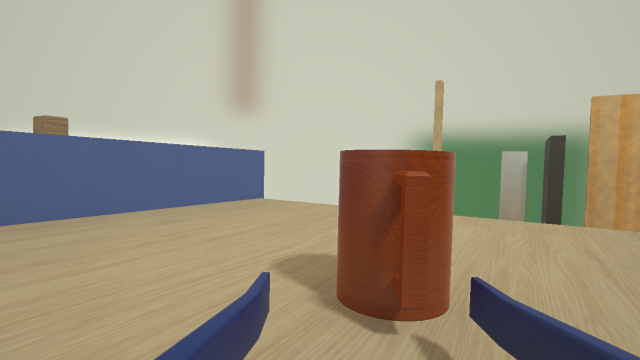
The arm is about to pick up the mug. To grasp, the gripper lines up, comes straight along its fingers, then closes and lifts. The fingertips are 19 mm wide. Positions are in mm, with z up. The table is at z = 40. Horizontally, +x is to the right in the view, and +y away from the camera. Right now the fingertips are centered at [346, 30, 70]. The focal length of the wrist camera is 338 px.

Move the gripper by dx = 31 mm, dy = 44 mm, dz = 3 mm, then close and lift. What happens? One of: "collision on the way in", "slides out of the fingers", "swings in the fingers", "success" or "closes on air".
success

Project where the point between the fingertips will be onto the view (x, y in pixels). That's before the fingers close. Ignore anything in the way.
[411, 261]
